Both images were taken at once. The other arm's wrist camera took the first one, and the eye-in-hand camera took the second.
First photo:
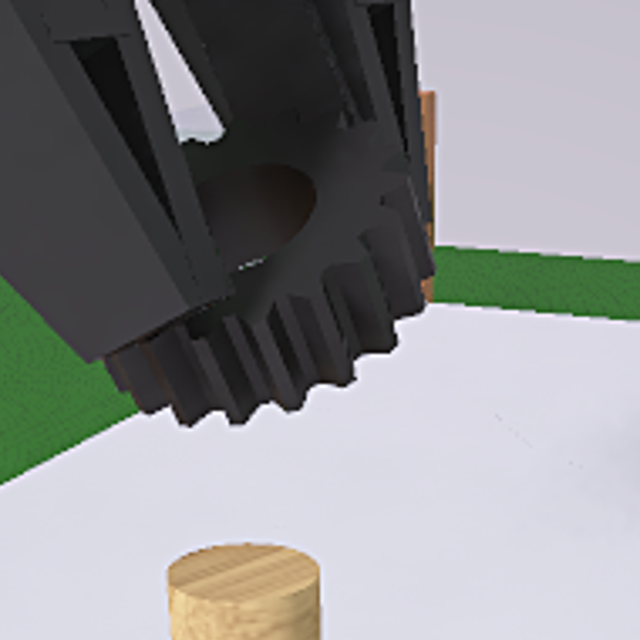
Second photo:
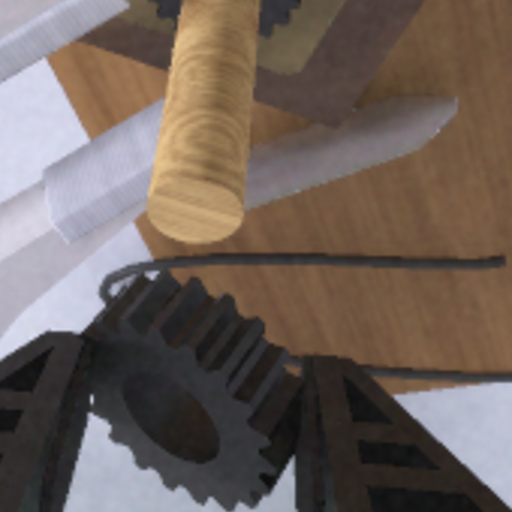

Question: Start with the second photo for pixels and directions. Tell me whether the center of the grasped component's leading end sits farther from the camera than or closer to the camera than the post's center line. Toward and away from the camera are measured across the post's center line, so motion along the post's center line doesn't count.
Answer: Farther

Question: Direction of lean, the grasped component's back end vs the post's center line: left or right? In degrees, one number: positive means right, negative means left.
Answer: -28

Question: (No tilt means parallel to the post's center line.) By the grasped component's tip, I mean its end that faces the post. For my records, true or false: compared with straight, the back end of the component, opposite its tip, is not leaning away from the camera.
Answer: True
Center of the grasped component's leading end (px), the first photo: [268, 306]
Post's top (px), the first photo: [243, 571]
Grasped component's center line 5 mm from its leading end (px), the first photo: [247, 256]
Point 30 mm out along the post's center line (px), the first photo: [224, 215]
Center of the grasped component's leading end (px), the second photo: [209, 364]
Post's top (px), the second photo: [194, 211]
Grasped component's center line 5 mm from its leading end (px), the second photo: [186, 394]
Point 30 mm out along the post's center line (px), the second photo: [168, 416]
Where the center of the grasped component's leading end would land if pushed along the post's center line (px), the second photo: [223, 219]
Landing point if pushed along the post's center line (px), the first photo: [278, 558]

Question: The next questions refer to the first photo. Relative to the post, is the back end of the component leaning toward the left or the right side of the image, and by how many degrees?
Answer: Toward the left side, 18 degrees

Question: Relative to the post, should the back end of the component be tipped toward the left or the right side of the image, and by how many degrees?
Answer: Toward the right side, 18 degrees
